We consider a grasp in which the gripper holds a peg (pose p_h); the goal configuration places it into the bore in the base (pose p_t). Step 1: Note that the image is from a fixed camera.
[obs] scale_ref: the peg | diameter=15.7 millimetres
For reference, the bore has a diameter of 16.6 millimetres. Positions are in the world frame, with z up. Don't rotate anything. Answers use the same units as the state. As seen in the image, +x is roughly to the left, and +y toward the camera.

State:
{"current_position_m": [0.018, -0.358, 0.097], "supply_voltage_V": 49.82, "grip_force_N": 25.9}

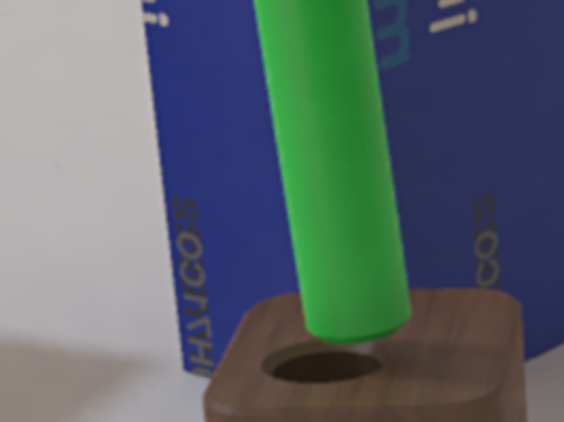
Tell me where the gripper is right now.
[0.018, -0.358, 0.097]
